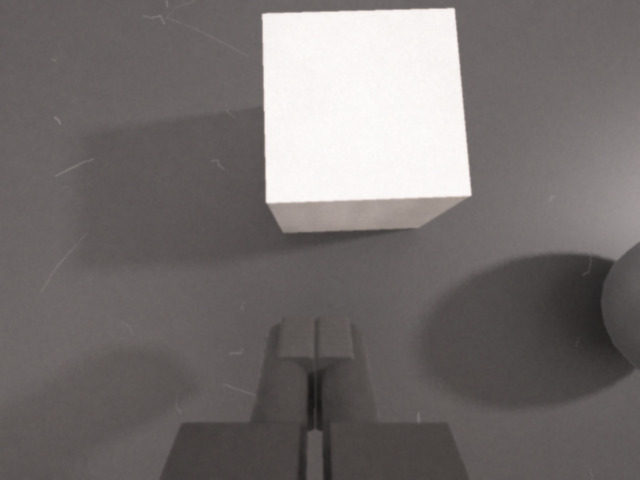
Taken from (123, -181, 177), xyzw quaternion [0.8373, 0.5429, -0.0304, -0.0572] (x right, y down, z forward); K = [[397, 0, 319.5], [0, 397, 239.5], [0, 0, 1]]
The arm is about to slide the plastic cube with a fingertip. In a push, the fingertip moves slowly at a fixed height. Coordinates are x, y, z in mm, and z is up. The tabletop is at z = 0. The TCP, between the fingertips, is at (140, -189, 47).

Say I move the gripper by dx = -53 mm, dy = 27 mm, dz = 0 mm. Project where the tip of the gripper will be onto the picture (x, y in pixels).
(323, 173)

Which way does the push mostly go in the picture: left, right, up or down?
up

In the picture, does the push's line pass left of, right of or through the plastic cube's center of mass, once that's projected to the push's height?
Left of it

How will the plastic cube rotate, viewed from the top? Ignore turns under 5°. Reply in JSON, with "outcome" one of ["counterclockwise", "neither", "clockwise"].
{"outcome": "clockwise"}

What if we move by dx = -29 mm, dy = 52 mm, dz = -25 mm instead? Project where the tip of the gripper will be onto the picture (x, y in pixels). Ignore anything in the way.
(405, 218)

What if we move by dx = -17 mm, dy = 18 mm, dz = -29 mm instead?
(339, 281)

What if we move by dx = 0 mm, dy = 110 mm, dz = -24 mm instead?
(568, 225)
